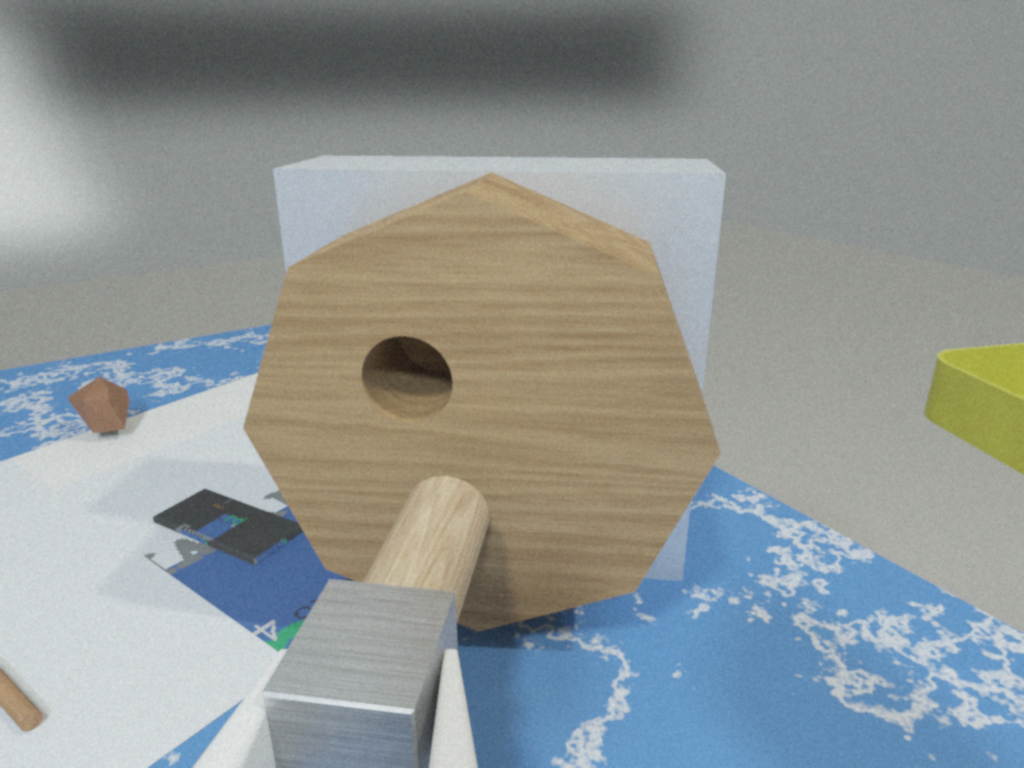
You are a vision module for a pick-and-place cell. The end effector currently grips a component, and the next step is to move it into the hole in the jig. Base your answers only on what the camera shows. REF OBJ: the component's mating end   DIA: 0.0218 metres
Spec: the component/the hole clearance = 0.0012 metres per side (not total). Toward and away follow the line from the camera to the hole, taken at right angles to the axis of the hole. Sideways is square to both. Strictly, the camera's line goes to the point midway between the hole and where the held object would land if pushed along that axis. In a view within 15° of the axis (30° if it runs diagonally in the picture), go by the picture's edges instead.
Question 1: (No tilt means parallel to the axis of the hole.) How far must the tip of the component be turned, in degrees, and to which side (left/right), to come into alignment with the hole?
2 degrees, left
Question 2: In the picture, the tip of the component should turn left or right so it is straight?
left
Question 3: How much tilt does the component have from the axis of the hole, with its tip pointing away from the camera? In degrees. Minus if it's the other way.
-1
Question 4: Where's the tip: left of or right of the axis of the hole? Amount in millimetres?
24.6 mm right
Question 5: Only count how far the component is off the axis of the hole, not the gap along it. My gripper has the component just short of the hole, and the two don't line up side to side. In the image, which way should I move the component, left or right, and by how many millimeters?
Left, 24.6 mm
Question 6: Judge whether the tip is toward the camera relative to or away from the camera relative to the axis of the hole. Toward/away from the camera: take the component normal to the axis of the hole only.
away
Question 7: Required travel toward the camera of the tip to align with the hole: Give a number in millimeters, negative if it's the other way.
23.1
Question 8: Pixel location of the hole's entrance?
[406, 380]
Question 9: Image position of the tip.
[447, 513]
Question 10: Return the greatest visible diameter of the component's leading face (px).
84
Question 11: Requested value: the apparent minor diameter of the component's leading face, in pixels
69
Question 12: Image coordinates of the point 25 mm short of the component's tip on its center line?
[422, 573]
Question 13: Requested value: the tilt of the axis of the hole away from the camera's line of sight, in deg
27
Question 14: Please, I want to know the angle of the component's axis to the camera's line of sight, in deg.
36
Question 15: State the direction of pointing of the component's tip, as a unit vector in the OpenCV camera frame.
[0.15, -0.38, 0.91]
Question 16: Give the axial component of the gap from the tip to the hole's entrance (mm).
12.2
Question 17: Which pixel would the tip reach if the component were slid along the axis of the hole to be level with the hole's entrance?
[456, 488]
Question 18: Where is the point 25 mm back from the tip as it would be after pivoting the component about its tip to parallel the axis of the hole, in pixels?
[425, 573]
